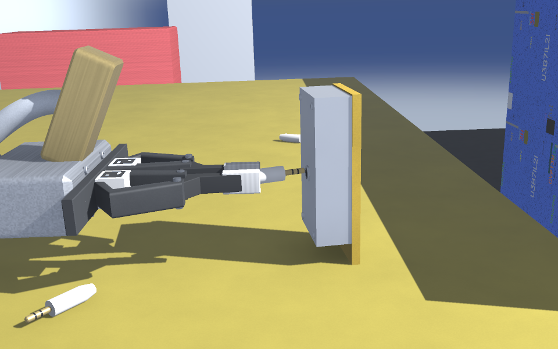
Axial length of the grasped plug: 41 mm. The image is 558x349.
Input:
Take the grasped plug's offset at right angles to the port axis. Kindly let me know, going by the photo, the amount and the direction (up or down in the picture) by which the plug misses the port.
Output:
Up, 2 mm
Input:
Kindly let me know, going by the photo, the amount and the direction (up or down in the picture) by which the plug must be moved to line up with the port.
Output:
Down, 2 mm
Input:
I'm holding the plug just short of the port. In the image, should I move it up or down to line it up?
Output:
down
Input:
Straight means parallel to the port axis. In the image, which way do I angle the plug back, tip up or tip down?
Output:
Tip down
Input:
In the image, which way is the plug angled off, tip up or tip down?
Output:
Tip up
